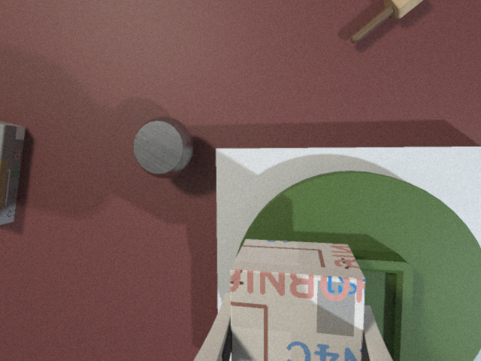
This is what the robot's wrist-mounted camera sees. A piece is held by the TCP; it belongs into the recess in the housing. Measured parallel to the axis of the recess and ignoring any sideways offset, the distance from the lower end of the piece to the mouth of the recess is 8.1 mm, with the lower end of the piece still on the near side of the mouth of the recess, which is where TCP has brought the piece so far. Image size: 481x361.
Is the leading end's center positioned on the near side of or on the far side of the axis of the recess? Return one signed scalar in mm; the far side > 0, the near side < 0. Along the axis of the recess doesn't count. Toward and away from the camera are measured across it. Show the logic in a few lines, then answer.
Leading end at [294, 288], recess at [341, 320]
Gap along the axis ≈ 8.1 mm
Pushed straight in, it lands at [294, 280]
Its miss has a component of 42.7 px to the near side
Scale that way ≈ 2.12 px/mm
Offset = 42.7 / 2.12 = 20.1 mm
Final answer: -20.1

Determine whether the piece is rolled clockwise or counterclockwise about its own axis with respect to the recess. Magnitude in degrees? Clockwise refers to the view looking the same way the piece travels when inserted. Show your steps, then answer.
Across its leading end, its midline runs from [247, 284] to [344, 292]
Matched to the recess, that would run from [247, 284] to [344, 292]
So it's rolled about 0°
Final answer: 0°

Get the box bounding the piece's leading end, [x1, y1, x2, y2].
[247, 239, 346, 338]

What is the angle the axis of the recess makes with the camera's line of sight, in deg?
30
